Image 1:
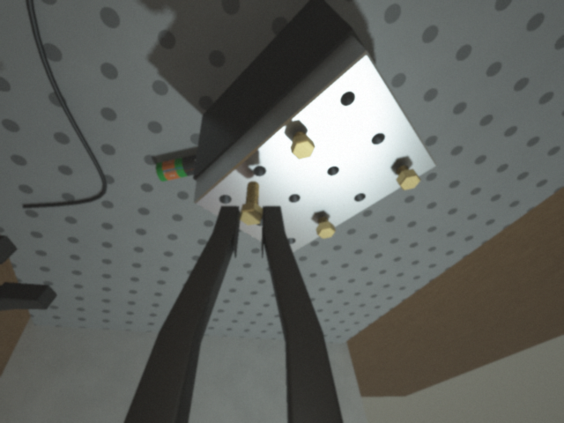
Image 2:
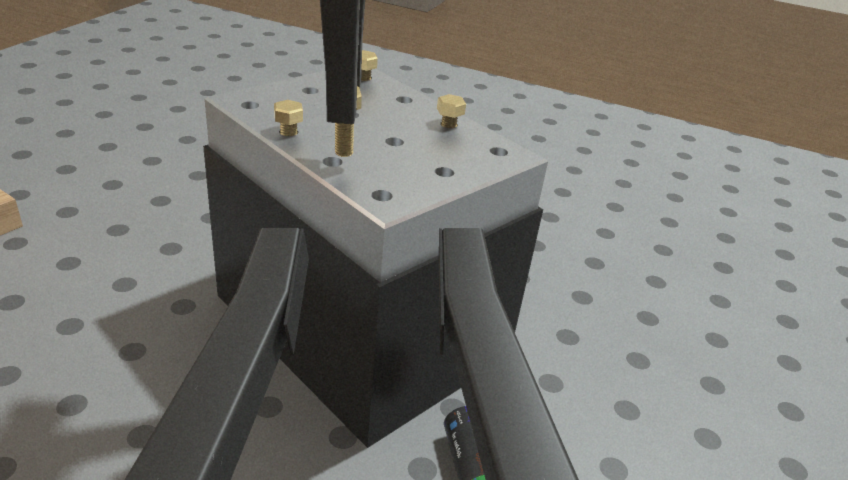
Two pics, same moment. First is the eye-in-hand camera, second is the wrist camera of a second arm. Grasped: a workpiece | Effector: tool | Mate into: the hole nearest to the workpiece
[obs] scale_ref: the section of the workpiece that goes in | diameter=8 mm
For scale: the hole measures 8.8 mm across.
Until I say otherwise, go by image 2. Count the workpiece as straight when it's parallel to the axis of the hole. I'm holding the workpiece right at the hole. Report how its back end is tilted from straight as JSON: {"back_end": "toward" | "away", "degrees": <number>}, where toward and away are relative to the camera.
{"back_end": "toward", "degrees": 5}
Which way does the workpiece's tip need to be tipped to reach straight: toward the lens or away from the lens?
Toward the lens, by 5°.
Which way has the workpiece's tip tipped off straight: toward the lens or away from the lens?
Away from the lens, by 5°.
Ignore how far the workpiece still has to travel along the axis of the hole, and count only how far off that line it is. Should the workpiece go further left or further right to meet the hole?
left
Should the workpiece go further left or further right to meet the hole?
left
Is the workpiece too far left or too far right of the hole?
right
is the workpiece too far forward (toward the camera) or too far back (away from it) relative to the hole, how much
too far forward, 5 mm
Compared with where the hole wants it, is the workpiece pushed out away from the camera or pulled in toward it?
Pulled in
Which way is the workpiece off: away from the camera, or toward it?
toward
